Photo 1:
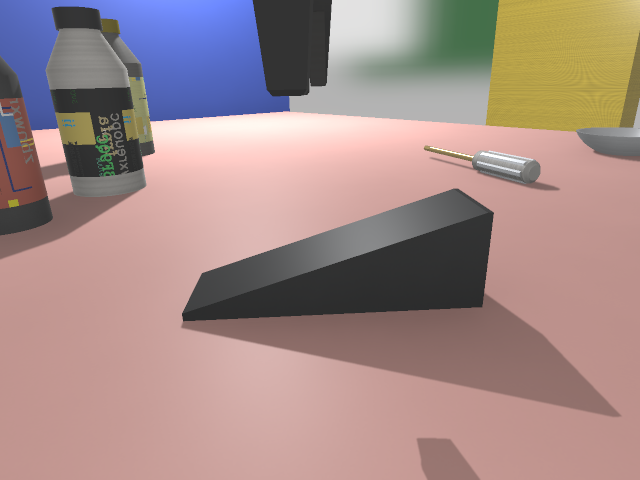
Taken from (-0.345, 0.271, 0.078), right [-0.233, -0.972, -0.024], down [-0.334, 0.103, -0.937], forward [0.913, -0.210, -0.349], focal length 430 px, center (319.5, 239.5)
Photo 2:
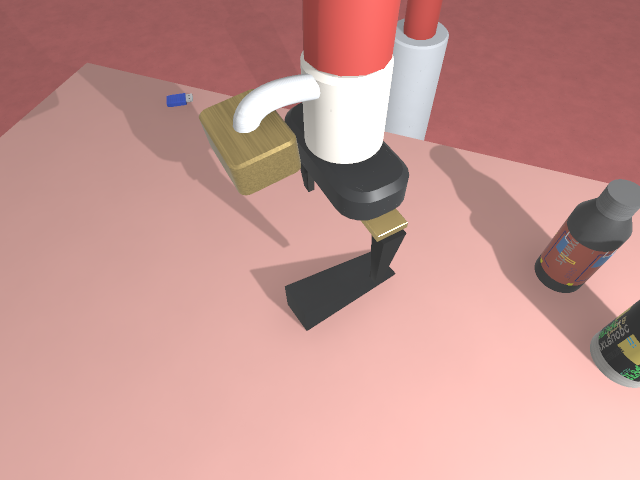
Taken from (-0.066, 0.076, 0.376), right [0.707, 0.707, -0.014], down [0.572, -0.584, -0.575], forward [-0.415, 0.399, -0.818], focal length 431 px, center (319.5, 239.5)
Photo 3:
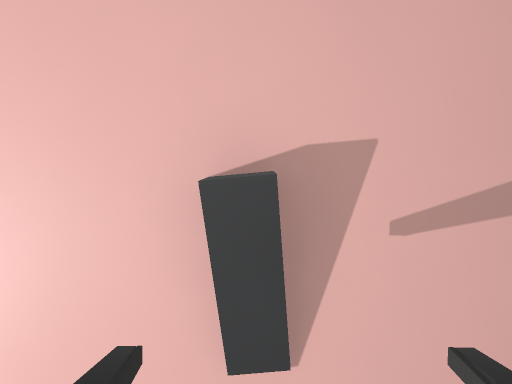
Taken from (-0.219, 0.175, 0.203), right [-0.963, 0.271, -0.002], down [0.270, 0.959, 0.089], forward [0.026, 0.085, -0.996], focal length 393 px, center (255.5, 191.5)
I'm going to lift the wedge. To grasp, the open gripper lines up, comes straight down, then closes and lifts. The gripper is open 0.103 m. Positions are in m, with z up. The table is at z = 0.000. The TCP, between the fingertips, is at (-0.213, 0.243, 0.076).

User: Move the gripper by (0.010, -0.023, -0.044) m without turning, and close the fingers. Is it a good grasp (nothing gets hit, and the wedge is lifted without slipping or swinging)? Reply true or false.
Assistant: false

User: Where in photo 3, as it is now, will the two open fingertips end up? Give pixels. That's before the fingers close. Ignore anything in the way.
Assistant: (133, 262) and (364, 263)

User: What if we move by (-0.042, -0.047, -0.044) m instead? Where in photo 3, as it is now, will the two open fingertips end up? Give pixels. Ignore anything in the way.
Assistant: (230, 179) and (466, 180)

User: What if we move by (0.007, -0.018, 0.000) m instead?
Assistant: (105, 308) and (413, 310)

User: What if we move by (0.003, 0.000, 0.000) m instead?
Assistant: (135, 356) and (439, 357)

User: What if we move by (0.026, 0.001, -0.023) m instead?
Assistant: (97, 345) and (356, 347)

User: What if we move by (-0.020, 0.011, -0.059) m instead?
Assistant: (223, 304) and (434, 304)

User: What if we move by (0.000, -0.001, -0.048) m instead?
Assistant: (172, 298) and (396, 299)

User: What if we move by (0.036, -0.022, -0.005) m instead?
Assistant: (31, 313) and (325, 314)
